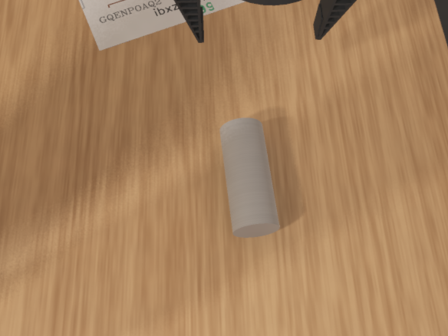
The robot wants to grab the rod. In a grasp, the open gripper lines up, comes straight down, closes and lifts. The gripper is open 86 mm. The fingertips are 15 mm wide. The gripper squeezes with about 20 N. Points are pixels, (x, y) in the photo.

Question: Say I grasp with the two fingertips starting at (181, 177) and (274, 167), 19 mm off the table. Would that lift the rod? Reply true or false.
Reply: true
